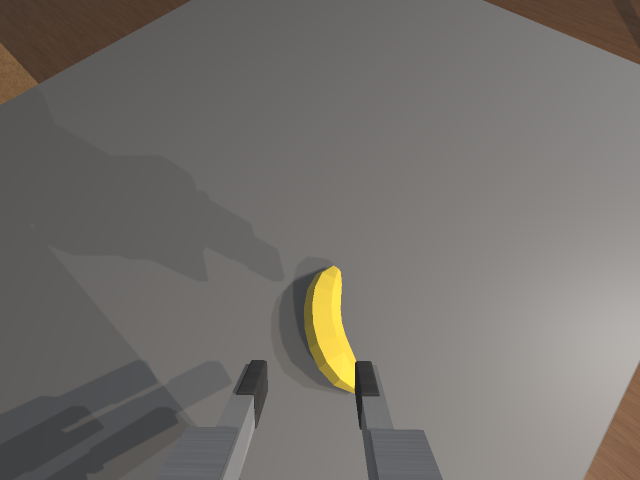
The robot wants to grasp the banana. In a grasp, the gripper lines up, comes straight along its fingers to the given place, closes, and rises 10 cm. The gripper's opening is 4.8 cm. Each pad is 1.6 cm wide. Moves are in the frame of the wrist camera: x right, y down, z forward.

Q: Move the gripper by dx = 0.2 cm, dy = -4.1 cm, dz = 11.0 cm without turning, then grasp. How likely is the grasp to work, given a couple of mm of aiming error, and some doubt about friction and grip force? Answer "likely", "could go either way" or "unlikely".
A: likely

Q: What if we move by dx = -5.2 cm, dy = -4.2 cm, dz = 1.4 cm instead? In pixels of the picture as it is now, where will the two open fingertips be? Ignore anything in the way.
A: (184, 296) and (264, 296)
